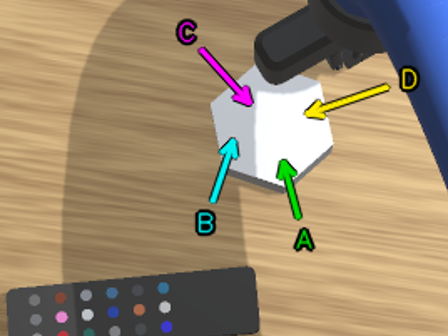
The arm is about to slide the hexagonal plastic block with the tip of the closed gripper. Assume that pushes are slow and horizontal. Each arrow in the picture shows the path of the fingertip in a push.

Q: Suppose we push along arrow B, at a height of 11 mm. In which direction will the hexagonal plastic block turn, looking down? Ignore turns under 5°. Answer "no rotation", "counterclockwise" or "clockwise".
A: clockwise

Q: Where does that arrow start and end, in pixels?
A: From (212, 200) to (233, 141)
